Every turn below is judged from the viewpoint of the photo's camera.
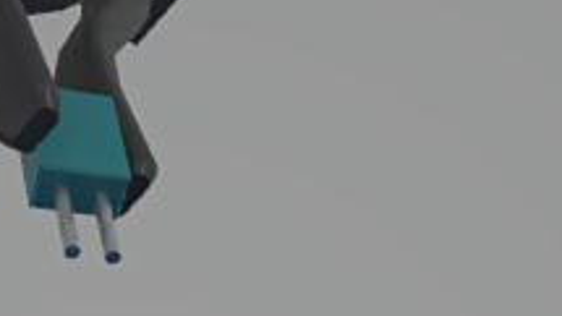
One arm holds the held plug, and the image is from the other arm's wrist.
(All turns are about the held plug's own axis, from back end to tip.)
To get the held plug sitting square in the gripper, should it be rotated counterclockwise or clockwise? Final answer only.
Clockwise

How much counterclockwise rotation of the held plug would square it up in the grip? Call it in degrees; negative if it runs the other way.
-29
